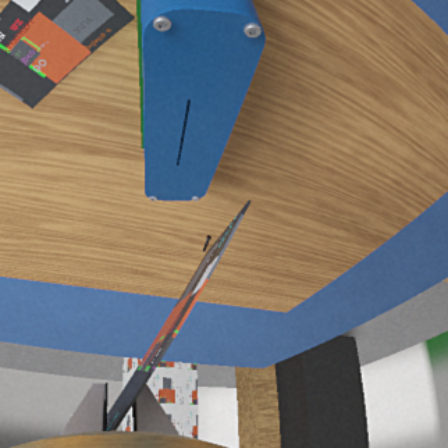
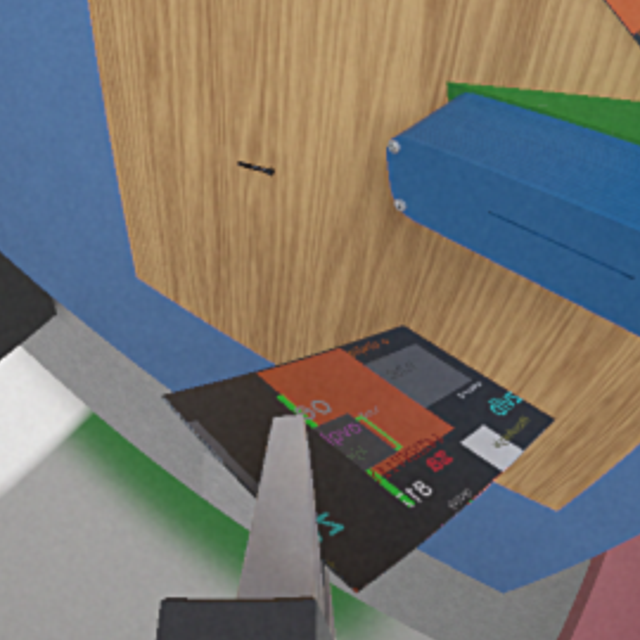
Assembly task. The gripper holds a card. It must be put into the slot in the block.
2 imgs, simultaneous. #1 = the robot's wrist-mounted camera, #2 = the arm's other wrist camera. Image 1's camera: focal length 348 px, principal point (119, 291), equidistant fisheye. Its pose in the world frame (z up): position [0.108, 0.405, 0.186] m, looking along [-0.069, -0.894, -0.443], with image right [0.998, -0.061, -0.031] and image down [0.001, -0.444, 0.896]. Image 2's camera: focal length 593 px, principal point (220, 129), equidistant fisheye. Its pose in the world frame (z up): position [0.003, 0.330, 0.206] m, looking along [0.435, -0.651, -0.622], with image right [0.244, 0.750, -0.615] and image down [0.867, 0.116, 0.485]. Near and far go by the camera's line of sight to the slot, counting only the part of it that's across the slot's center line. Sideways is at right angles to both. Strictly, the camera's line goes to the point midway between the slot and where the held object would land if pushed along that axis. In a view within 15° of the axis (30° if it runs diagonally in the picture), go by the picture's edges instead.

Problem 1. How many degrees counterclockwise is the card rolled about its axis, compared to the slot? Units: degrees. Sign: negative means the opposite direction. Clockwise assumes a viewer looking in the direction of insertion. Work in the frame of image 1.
-4
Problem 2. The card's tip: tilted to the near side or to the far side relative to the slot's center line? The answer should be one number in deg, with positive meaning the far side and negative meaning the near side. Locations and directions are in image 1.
14
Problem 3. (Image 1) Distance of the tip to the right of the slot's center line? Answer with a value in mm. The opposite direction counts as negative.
14.9
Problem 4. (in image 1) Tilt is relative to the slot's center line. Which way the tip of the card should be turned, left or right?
It should be turned to the left.
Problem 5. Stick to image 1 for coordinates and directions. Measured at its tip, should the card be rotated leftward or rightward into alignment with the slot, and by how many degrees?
Leftward, 29°
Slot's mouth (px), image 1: (182, 137)
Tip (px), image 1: (225, 230)
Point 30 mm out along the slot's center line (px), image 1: (186, 199)
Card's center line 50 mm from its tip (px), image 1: (161, 340)
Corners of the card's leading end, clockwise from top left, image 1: (247, 201), (250, 202), (209, 251), (207, 250)
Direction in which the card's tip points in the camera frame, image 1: [0.54, -0.82, 0.19]
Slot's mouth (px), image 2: (558, 243)
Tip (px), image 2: (475, 371)
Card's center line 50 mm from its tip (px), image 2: (371, 429)
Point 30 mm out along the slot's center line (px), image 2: (501, 301)
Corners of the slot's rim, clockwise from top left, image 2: (492, 212), (631, 275), (630, 278), (492, 215)
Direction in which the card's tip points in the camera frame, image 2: [0.76, 0.06, 0.64]
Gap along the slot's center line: 44.2 mm
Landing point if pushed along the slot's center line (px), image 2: (562, 282)
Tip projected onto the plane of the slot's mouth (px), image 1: (216, 134)
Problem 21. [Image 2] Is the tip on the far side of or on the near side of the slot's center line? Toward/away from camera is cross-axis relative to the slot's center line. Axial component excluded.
Far side
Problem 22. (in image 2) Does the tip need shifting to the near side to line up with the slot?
Yes
